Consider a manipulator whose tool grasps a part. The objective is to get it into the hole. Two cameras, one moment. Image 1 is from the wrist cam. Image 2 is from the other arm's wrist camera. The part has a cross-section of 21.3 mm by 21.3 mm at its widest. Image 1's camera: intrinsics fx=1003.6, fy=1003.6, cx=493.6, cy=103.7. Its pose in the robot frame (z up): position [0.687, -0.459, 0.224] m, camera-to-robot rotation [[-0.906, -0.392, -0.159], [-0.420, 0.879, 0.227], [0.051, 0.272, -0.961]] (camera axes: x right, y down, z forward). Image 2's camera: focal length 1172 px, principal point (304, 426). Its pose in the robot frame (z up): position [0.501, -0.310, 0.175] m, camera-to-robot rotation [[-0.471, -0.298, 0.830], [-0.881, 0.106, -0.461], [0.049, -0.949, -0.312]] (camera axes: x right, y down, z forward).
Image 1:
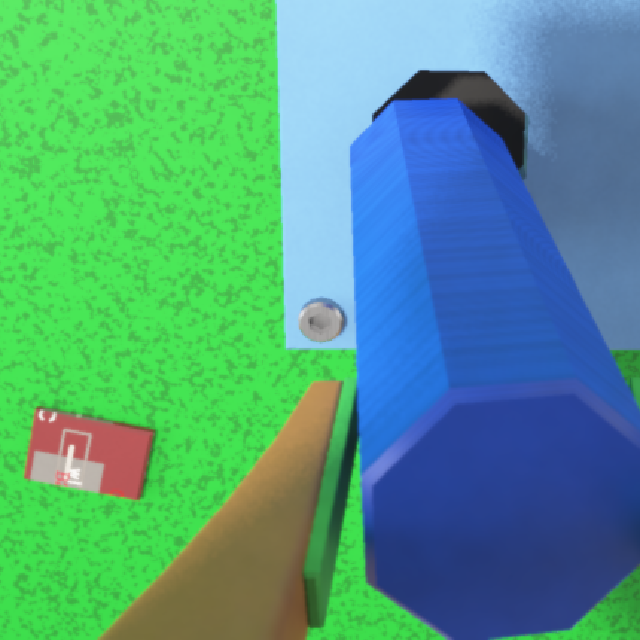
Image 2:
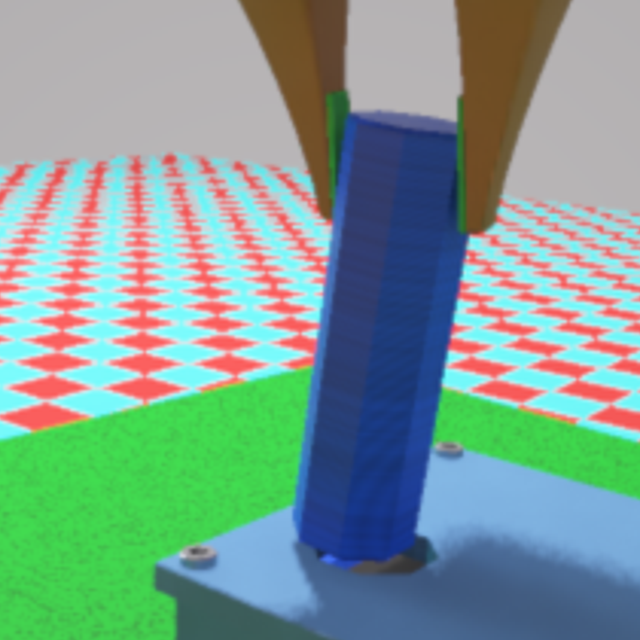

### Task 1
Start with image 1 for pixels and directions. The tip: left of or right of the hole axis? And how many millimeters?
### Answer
Left, 3 mm
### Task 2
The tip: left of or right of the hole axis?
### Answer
Left
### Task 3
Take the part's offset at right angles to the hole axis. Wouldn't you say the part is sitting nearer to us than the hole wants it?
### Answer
No
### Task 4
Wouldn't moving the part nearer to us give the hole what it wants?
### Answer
Yes
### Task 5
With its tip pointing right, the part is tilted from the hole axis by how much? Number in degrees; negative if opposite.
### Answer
-6
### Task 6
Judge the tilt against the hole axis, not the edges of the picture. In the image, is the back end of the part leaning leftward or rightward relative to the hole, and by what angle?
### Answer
Rightward, 6°
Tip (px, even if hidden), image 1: (426, 170)
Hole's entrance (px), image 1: (450, 146)
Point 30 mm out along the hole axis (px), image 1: (452, 228)
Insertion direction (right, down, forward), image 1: [-0.05, -0.27, 0.96]
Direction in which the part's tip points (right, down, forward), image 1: [-0.15, -0.27, 0.95]
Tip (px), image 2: (351, 534)
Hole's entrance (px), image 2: (374, 547)
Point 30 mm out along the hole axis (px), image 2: (386, 391)
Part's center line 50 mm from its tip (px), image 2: (393, 269)
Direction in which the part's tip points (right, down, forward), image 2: [-0.13, 0.92, 0.37]
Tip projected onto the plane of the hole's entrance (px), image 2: (351, 547)
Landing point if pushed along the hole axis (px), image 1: (426, 164)
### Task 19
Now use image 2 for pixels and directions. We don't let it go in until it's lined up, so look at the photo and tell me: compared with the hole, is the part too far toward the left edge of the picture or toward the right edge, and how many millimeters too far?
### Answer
Toward the left edge, 4 mm
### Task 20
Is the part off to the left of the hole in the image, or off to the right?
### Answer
It's off to the left.
